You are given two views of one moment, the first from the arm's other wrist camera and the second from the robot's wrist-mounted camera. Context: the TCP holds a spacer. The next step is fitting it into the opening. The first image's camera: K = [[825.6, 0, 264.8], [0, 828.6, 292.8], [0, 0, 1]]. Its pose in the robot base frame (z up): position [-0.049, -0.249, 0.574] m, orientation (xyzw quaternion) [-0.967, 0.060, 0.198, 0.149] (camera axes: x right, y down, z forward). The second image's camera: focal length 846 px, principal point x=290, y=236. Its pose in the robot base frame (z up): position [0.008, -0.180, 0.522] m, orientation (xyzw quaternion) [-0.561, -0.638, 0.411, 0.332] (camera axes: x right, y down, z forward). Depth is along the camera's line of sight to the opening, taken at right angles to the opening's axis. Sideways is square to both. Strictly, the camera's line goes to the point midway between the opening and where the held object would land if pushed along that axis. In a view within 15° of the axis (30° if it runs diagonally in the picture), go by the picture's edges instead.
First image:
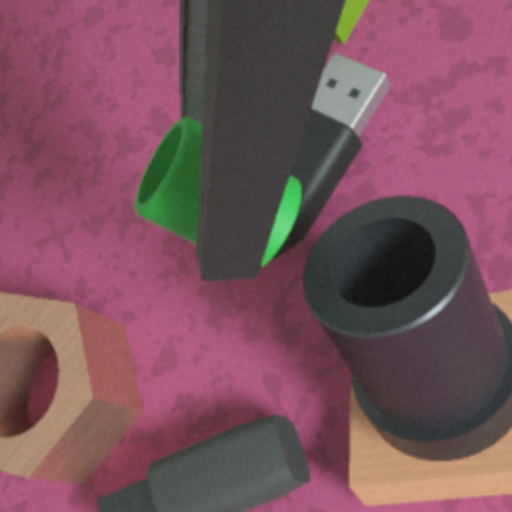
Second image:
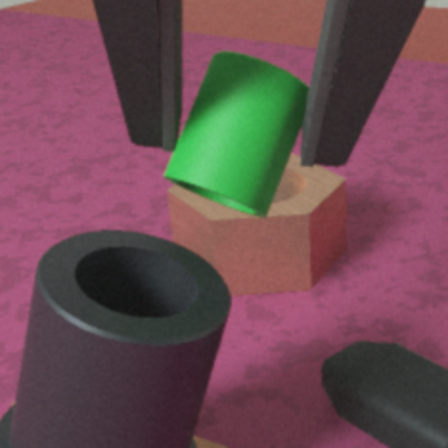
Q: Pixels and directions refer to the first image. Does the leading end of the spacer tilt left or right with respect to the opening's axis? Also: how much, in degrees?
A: 28° right
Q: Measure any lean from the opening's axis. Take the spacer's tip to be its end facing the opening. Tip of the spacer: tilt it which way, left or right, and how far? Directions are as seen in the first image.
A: 28° to the left
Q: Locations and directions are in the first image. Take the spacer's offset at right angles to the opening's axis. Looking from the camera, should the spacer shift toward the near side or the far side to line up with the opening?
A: Near side
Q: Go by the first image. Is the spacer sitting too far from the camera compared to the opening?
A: Yes
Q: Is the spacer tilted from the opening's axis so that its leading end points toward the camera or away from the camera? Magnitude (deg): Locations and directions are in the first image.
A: 18° toward
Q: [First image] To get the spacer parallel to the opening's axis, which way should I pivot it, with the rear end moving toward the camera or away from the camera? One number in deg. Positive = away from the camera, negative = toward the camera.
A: -18
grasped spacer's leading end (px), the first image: x=270, y=224
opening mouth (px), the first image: x=381, y=261
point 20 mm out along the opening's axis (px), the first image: x=329, y=158
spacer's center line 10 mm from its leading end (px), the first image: x=206, y=189
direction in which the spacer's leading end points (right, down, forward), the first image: [0.82, 0.41, 0.39]
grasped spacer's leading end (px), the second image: x=215, y=197
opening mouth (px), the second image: x=137, y=280
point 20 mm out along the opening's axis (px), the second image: x=173, y=123
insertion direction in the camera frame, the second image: [-0.27, 0.84, 0.47]
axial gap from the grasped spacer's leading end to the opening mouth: 7 mm
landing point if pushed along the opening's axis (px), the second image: x=203, y=240
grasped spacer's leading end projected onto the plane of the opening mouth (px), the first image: x=288, y=252
